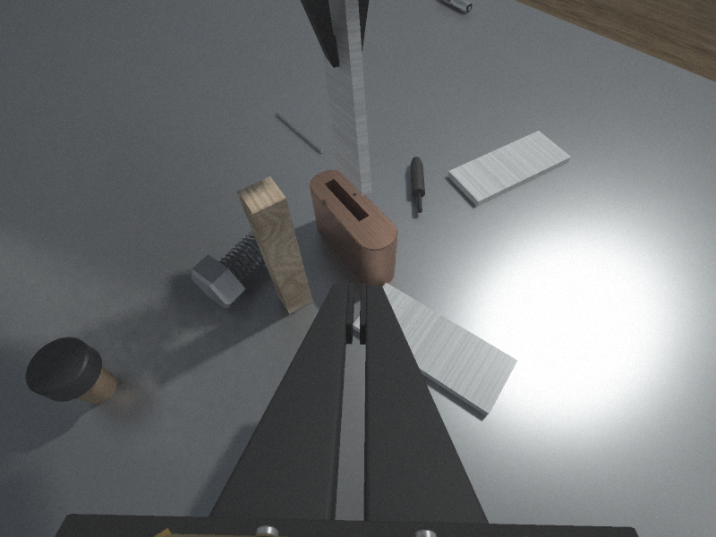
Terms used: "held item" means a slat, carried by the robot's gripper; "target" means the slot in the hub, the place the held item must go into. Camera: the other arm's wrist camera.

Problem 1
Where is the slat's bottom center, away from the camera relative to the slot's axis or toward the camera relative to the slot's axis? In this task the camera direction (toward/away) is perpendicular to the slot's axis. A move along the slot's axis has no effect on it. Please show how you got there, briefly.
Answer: Bottom at (353, 180), slot at (346, 199)
Gap along the axis ≈ 26.0 mm
Pushed straight in, it lands at (355, 210)
Its miss has a component of 11.8 px toward the camera
Scale that way ≈ 1.22 px/mm
Offset = 11.8 / 1.22 = 9.7 mm
Answer: toward

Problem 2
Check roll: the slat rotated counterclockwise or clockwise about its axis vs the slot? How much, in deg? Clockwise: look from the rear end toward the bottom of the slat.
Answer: 11° clockwise

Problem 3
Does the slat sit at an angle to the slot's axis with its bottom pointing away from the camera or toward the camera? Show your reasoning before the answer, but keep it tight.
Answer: Bottom at (353, 180)
50 mm back along its center line: (344, 86)
If it were straight, that would be at (349, 101)
The difference has a component of 19.7 px away from the camera
At about 1.3 px/mm, that's 19.7 / 1.3 = 15.2 mm
Its rear end leans asin(15.2 / 50) = 18° that way, so its bottom points toward the camera
Answer: toward

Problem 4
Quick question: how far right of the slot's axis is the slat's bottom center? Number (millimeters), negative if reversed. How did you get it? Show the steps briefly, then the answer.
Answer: Bottom at (353, 180), slot at (346, 199)
Gap along the axis ≈ 26.0 mm
Pushed straight in, it lands at (355, 210)
Its miss has a component of 8.4 px right
Scale that way ≈ 1.61 px/mm
Offset = 8.4 / 1.61 = 5.2 mm
Answer: 5.2

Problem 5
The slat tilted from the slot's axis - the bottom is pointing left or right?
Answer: right

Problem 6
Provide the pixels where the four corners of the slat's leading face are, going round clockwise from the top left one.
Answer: (337, 168), (345, 166), (371, 192), (362, 195)

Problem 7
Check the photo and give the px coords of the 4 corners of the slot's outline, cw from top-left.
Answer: (324, 184), (333, 178), (369, 215), (359, 221)

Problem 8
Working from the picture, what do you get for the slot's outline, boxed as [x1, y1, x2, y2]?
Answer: [324, 178, 369, 221]

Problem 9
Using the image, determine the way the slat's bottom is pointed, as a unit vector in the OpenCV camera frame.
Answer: [0.08, 0.77, 0.64]

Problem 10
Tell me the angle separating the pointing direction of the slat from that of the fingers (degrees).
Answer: 20

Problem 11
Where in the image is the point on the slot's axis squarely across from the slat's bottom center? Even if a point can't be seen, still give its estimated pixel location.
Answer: (343, 168)
